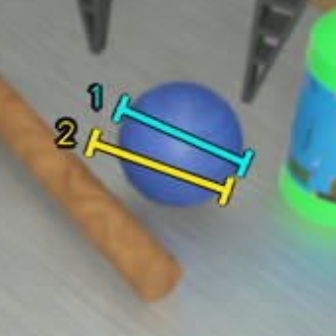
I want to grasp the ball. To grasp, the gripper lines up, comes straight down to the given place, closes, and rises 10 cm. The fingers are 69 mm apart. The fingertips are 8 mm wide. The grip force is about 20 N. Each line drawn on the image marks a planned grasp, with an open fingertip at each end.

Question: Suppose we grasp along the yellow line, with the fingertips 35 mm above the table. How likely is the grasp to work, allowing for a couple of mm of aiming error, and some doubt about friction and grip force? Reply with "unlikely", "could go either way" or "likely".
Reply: unlikely
